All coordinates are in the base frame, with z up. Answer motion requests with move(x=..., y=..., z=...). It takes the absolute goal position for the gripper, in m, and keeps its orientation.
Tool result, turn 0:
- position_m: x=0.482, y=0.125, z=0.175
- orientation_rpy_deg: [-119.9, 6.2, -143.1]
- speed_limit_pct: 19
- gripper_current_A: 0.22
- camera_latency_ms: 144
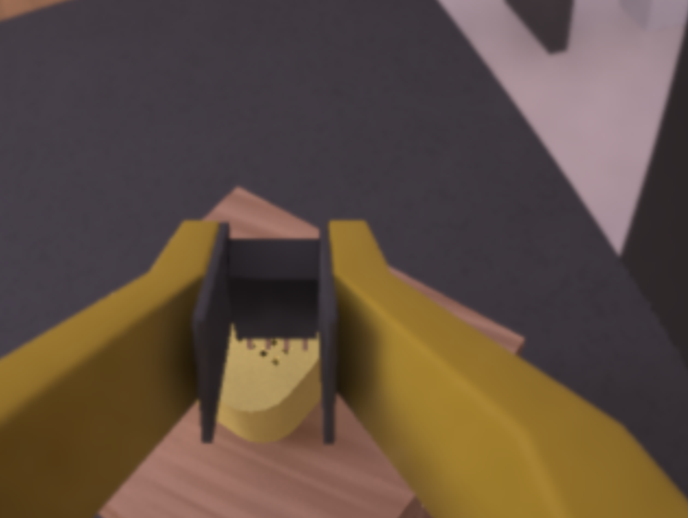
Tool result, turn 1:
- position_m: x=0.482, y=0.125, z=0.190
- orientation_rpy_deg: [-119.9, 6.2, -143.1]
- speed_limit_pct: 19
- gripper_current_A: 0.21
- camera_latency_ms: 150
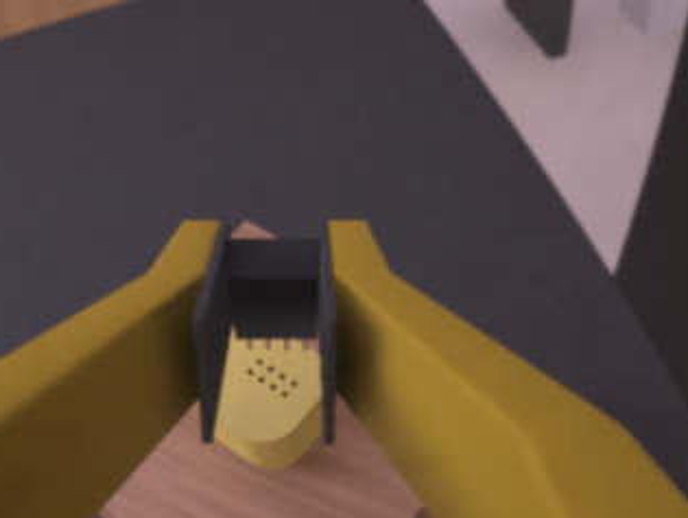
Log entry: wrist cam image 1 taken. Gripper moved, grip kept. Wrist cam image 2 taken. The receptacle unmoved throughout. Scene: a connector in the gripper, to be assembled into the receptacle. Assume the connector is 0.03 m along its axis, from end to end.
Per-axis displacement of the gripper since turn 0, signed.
x=0.000, y=0.000, z=0.015
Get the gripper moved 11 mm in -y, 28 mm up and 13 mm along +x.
move(x=0.495, y=0.114, z=0.218)
